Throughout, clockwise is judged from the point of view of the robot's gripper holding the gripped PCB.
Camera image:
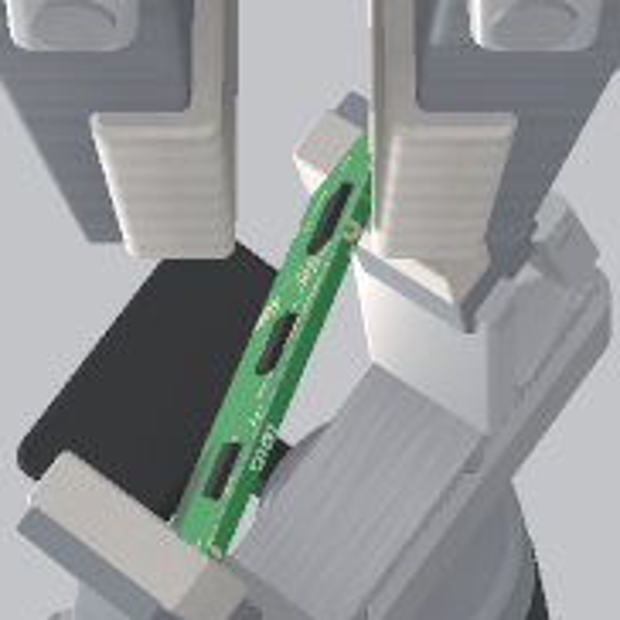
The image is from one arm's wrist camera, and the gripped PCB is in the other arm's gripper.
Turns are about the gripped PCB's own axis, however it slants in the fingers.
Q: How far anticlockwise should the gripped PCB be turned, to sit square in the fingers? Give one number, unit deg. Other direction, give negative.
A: 14
